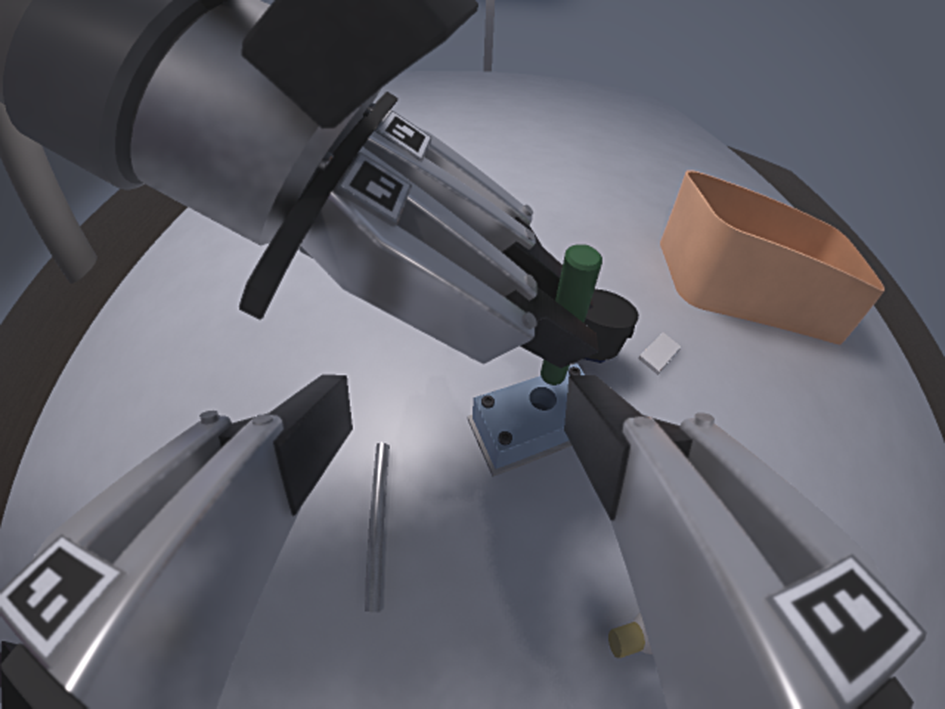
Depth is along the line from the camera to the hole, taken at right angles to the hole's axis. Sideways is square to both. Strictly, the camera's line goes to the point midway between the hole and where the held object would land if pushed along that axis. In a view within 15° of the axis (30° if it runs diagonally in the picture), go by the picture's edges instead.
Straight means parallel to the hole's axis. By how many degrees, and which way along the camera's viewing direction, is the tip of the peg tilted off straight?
6.8° away from the camera
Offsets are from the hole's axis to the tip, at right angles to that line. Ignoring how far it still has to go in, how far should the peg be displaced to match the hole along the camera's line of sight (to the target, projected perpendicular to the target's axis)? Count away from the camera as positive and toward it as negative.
-7 mm
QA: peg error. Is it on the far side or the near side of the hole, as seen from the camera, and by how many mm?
Far side, 7 mm
